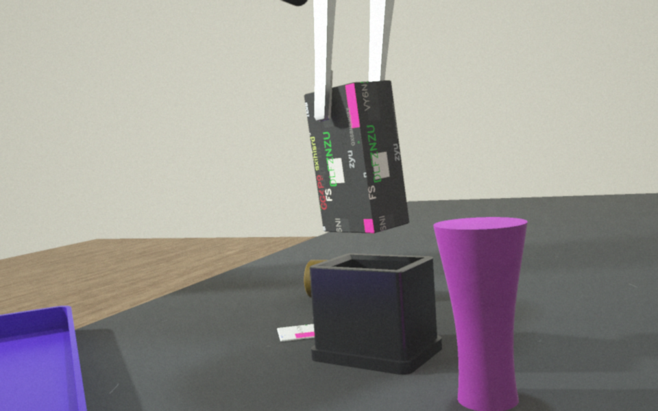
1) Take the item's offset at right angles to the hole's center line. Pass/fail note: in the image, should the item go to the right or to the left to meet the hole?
To the right

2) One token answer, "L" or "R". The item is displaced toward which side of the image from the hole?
L

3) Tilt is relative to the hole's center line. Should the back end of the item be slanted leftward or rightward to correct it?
It should be slanted rightward.

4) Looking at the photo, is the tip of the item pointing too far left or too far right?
It's pointing too far right.

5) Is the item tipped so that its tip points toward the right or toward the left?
Its tip points toward the right.
